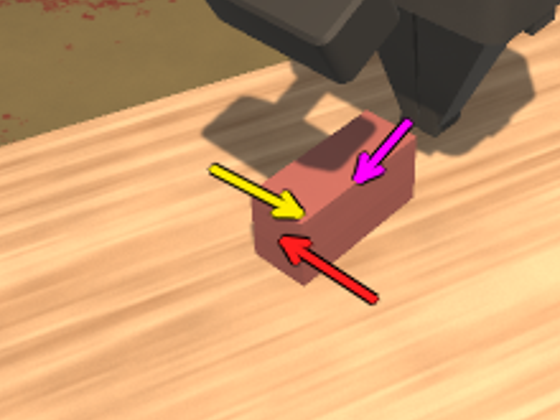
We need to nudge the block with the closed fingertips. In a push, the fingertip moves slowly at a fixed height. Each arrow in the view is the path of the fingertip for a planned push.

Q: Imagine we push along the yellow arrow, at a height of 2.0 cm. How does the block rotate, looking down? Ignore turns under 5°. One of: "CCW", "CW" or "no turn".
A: CCW

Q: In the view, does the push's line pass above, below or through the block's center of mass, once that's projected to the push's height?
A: Below it

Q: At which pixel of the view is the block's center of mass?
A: (336, 194)

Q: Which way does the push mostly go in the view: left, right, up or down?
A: right
